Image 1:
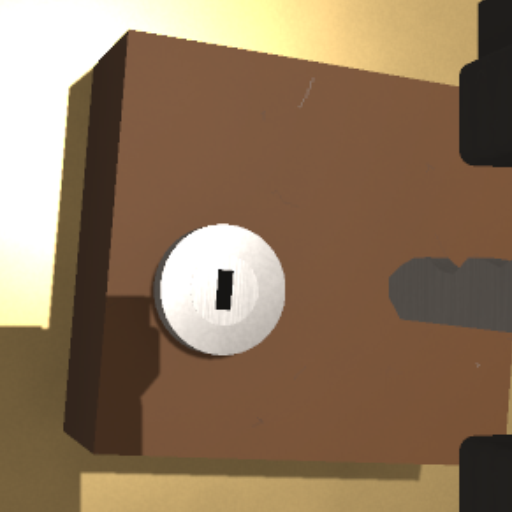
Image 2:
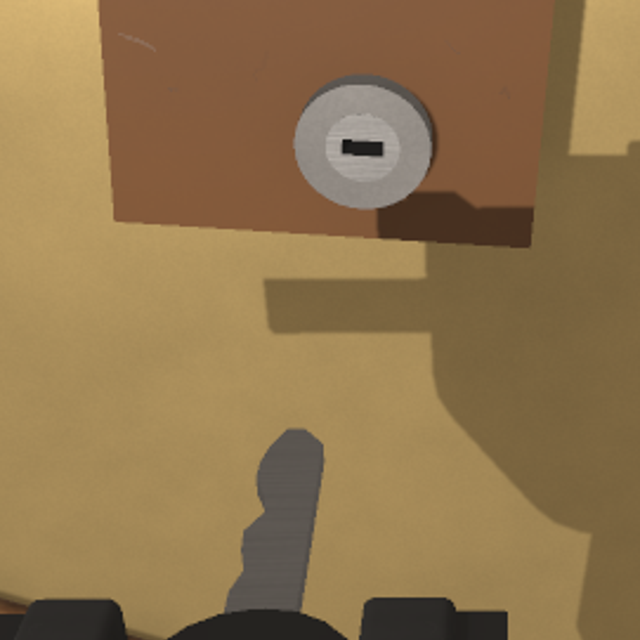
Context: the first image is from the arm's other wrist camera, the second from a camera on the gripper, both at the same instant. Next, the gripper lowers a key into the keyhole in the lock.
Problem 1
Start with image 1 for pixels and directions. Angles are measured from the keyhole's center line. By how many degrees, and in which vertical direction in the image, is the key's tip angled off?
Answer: 2° up
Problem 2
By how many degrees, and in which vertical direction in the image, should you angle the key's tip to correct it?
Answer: 2° down
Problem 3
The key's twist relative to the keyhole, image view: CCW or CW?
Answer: CCW
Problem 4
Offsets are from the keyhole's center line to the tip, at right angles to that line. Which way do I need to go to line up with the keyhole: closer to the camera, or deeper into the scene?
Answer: Deeper into the scene.
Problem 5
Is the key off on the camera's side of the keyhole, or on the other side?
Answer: the camera's side
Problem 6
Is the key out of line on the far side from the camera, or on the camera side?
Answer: On the camera side, 3.4 mm.
